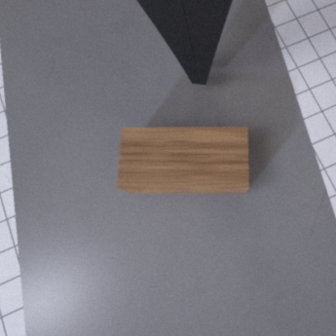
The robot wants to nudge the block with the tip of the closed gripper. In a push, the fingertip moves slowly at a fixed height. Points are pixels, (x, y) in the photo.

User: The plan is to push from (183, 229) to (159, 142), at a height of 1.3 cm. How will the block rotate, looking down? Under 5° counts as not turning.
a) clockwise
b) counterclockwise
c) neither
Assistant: a
